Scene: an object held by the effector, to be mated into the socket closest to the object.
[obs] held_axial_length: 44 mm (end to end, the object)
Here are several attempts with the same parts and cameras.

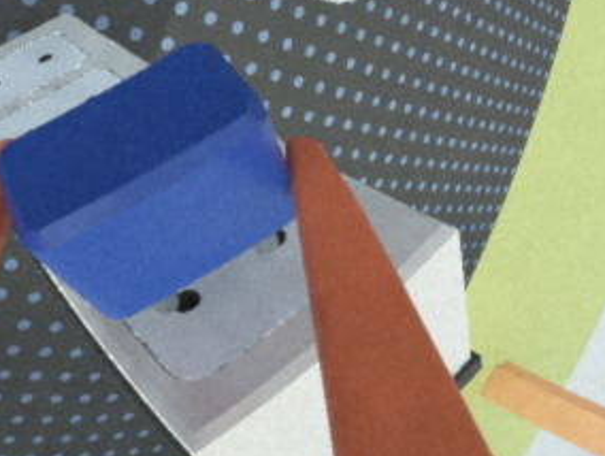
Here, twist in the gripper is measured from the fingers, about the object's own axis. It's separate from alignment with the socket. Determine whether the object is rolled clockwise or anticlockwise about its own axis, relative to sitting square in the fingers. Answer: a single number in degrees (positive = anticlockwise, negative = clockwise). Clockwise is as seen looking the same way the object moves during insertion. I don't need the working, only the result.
+28
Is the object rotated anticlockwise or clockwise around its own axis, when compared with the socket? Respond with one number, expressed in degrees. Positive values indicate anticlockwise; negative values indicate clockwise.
-12
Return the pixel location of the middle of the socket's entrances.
[230, 269]
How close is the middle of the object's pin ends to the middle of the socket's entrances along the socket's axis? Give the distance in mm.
4.1 mm

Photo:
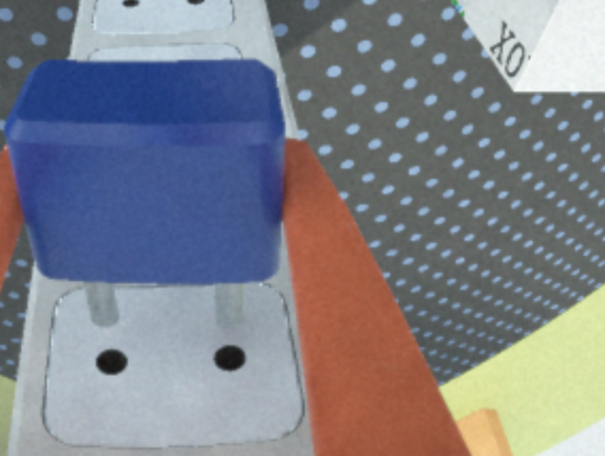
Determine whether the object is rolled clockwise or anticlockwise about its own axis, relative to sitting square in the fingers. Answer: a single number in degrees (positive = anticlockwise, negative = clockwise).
0
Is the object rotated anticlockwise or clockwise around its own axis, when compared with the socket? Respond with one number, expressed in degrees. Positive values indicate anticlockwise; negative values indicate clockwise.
-3
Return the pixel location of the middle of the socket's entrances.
[170, 361]
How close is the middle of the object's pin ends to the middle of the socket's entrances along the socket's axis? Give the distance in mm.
10.1 mm
